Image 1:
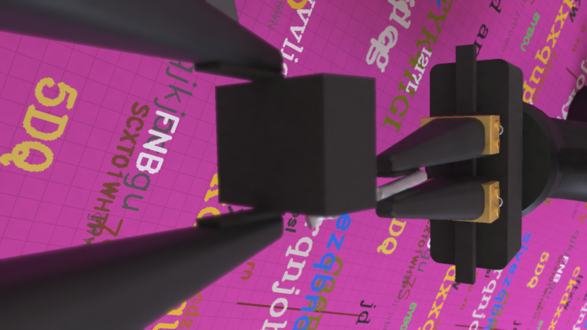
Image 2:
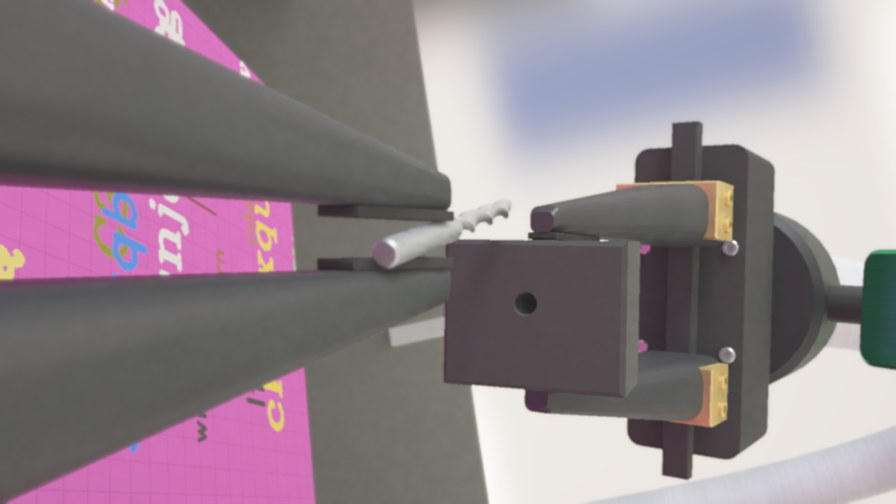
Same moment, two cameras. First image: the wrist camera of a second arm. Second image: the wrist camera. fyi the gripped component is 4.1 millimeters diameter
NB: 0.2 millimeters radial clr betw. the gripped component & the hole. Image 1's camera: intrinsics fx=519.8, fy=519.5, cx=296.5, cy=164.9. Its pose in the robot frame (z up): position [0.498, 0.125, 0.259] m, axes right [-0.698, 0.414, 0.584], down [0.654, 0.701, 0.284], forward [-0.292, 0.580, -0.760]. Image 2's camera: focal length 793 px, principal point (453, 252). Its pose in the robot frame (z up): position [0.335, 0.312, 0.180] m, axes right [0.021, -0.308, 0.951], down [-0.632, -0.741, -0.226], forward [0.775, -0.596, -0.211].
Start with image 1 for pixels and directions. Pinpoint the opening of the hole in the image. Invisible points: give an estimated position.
(316, 152)
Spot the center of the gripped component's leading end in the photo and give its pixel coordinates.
(308, 222)
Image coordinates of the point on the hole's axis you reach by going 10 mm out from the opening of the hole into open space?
(341, 150)
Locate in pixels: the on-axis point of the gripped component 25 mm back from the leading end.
(364, 199)
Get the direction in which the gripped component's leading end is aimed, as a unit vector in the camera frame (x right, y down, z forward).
[-0.70, 0.21, -0.68]
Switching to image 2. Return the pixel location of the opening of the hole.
(525, 303)
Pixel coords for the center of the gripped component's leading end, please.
(506, 208)
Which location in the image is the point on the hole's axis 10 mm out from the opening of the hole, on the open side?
(511, 307)
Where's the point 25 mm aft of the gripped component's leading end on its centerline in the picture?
(465, 223)
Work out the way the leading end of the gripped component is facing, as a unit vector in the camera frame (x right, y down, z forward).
[0.35, -0.16, 0.92]
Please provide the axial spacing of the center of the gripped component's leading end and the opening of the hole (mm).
1 mm
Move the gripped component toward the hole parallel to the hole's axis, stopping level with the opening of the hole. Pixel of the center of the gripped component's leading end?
(507, 208)
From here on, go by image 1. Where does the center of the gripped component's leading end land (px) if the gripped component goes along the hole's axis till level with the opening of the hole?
(306, 222)
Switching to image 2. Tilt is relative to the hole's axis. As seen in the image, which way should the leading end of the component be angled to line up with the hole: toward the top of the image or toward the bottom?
bottom
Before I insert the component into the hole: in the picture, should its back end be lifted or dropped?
Lifted
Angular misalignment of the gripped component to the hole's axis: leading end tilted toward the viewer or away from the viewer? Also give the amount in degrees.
Toward, 1°
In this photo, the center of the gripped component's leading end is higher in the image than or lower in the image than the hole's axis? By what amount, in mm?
Higher, 20 mm
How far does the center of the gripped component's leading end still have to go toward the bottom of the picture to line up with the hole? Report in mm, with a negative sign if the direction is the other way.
20
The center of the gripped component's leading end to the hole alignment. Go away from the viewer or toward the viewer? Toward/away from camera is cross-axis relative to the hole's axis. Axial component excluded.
Toward
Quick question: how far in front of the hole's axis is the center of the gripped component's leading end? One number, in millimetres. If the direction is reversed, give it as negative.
-3
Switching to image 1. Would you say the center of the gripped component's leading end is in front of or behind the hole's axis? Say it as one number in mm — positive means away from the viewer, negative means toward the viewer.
7
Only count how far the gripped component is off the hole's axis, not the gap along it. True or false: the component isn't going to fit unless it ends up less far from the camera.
True
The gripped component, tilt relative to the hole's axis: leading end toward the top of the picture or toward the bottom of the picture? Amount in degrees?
Down, 8°
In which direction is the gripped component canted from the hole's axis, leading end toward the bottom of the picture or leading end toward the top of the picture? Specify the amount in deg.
Down, 8°
